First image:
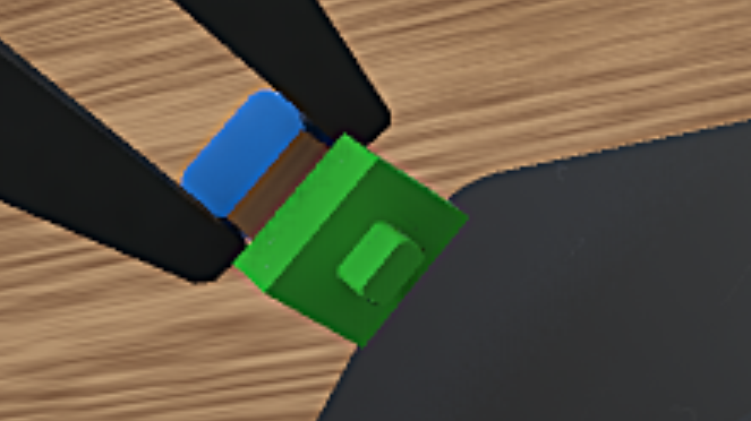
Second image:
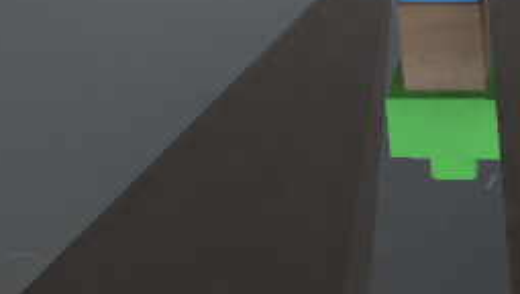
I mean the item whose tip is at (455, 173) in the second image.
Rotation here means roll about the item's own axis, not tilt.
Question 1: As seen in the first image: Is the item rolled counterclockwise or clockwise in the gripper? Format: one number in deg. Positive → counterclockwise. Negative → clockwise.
+8
